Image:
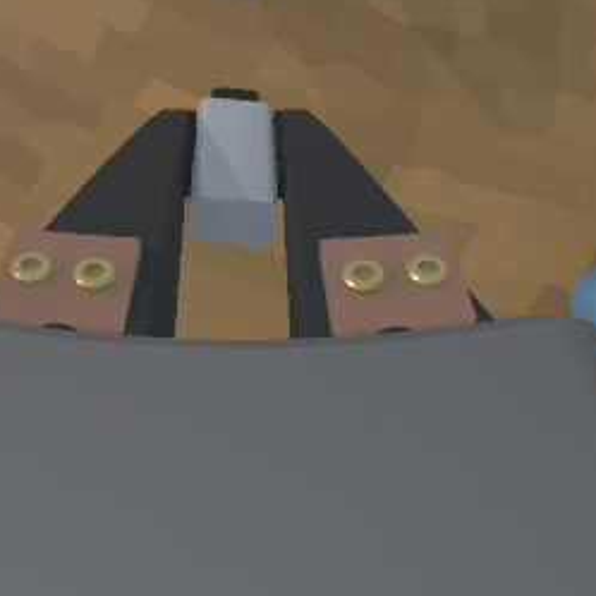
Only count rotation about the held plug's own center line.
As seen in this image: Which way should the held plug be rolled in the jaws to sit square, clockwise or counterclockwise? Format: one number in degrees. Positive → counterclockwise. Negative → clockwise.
6.6
